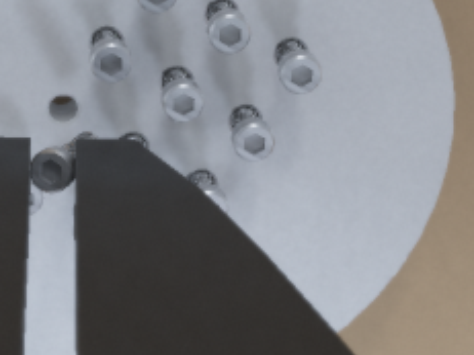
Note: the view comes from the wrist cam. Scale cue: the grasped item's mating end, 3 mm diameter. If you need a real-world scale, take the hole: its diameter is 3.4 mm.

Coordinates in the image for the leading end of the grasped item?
(88, 143)

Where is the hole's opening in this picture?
(63, 109)

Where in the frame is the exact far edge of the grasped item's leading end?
(89, 157)

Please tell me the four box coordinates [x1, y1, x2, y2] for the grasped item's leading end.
[75, 130, 101, 157]

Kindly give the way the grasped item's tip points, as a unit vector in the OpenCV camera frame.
[0.27, -0.13, 0.95]

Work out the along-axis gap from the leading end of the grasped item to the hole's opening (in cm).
0.6 cm

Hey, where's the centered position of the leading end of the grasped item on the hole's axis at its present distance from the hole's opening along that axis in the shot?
(66, 128)

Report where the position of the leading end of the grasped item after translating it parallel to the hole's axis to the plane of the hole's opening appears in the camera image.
(84, 124)

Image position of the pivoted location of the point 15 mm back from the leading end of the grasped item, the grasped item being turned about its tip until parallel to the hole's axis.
(97, 199)

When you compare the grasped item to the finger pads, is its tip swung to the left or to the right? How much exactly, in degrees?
right, 13°

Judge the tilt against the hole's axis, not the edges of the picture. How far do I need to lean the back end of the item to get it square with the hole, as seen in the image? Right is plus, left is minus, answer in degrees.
14°

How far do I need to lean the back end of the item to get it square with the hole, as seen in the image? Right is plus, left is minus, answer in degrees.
14°

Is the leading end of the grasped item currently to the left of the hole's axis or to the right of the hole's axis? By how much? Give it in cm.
right, 0.2 cm

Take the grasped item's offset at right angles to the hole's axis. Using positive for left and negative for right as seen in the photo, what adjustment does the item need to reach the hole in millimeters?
+2 mm

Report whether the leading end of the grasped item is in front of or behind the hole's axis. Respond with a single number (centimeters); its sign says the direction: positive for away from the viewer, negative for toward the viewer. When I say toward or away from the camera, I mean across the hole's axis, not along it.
0.2

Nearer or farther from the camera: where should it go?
nearer

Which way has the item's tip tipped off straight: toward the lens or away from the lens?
Away from the lens, by 16°.

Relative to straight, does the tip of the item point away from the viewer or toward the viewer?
away
